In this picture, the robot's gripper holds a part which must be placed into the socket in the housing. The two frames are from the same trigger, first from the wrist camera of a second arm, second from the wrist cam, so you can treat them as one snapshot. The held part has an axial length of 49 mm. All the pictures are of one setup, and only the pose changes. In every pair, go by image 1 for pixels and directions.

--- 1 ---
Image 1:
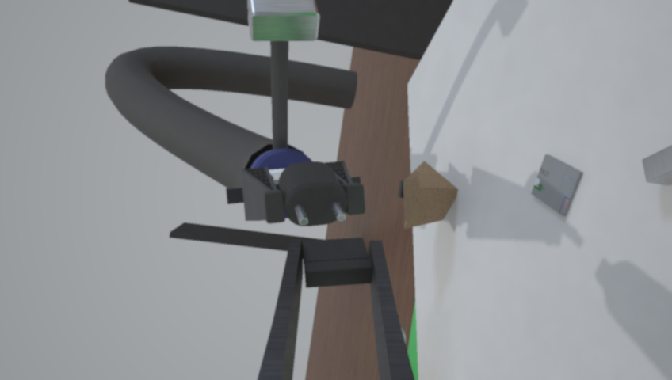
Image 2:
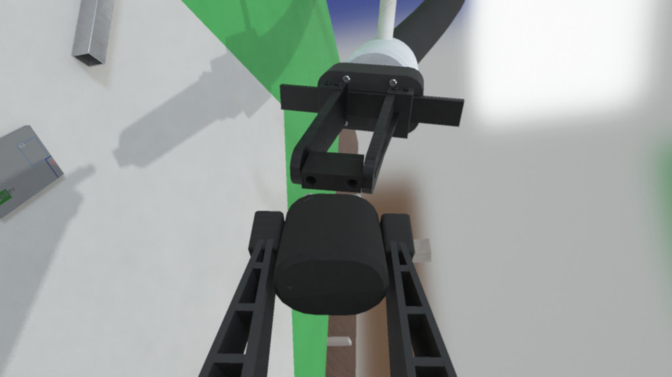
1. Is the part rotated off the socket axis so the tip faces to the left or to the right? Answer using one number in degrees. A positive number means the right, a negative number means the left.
6

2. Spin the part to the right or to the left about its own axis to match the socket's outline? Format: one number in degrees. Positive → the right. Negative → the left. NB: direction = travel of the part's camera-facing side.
0

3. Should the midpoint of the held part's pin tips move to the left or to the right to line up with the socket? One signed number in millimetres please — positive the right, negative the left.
2.3
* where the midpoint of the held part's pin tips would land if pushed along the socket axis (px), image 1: (326, 239)
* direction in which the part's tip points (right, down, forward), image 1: [0.22, 0.41, -0.89]

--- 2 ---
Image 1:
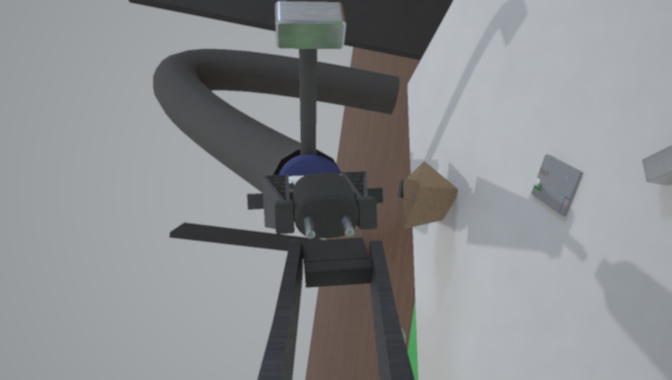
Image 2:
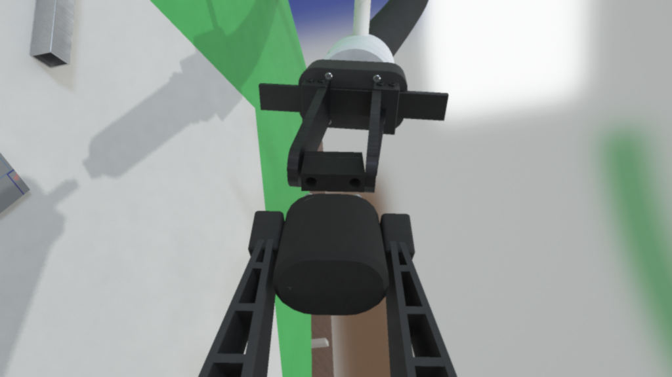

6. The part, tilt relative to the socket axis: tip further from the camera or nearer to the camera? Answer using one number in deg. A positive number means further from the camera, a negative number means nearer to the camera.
0

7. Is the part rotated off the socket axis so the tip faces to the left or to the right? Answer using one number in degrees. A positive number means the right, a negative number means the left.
0

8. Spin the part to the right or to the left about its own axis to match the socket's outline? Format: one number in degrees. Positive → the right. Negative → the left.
0

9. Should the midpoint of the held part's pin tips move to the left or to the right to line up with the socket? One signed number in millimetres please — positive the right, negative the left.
0.0
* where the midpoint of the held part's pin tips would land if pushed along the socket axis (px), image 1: (332, 247)
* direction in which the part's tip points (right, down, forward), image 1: [0.11, 0.41, -0.90]
